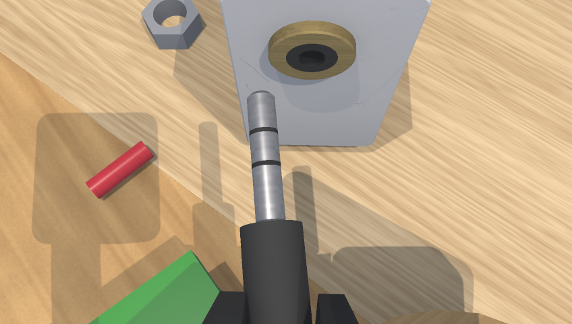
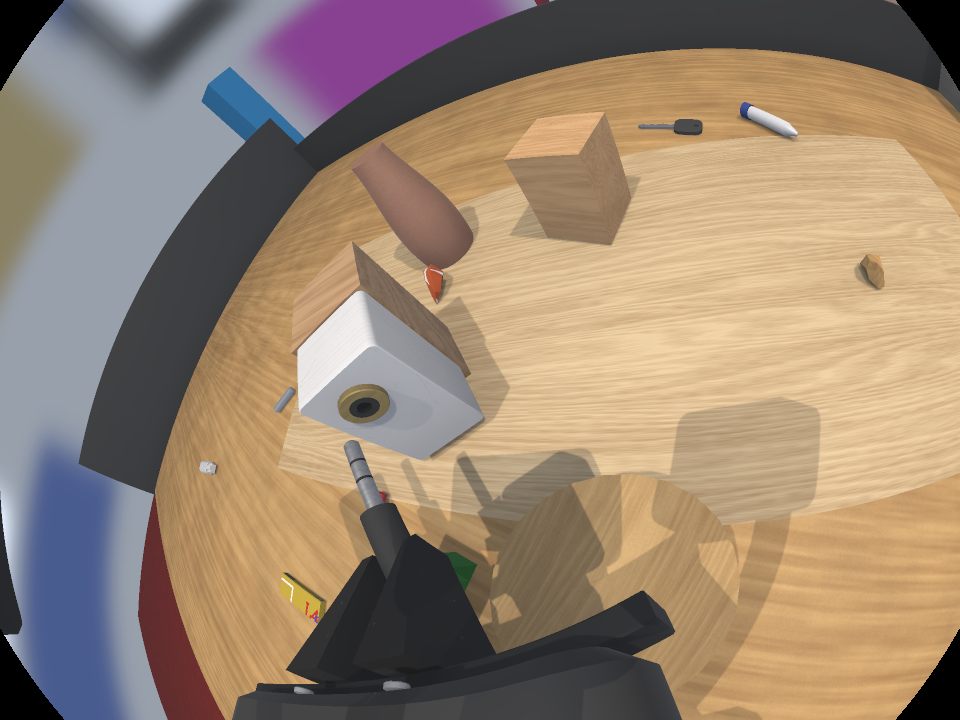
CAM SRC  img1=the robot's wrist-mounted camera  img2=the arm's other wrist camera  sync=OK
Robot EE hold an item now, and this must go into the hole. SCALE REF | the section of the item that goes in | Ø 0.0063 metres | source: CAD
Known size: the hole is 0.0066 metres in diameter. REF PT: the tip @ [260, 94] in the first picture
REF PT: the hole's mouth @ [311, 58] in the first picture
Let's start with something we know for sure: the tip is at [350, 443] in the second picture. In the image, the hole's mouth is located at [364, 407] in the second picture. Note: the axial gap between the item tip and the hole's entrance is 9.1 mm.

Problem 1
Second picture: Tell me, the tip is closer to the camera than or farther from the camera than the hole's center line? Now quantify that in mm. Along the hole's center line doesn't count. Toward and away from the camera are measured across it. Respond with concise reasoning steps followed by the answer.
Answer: The second picture: tip at [350, 443], hole at [364, 407]
The first picture: tip at [260, 94], hole at [311, 58]
Let g be the gap along the axis, d the offset away from the second picture's camera, and s the offset to the right in the second picture
s ≈ -8.1 mm
In the second picture it looks 12.1 mm out along the axis: 0.79 g + 0.62 d + 0.02 s = 12.1
In the first picture it looks -11.6 mm across the axis (right is positive): -0.7 d + 0.72 s = -11.6
Solving: g = 9.1 mm, d = 8.2 mm
Final answer: 8.2 mm farther
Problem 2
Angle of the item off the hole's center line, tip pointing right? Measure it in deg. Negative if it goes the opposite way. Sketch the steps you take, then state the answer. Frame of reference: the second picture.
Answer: Tip at [350, 443]
30 mm back along its center line: [378, 512]
If it were straight, that would be at [367, 516]
The difference has a component of 11.7 px right
At about 2.93 px/mm, that's 11.7 / 2.93 = 4.0 mm
Its back end leans asin(4.0 / 30) = 8° that way, so its tip points left
Final answer: -8
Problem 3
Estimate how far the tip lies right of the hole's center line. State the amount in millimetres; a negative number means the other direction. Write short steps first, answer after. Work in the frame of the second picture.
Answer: Tip at [350, 443], hole at [364, 407]
Gap along the axis ≈ 9.1 mm
Pushed straight in, it lands at [347, 424]
Its miss has a component of 20.4 px left
Scale that way ≈ 2.53 px/mm
Offset = 20.4 / 2.53 = 8.1 mm
Final answer: -8.1
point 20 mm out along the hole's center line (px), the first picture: [311, 138]
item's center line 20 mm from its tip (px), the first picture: [267, 179]
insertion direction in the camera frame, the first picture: [0.03, -0.94, 0.35]
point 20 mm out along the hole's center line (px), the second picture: [375, 452]
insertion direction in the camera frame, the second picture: [-0.38, -0.68, 0.63]
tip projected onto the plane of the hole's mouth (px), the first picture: [261, 59]
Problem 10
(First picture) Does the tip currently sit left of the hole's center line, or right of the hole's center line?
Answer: left
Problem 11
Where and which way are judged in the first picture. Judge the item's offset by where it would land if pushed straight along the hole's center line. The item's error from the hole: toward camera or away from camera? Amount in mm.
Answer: Away from camera, 1.1 mm.
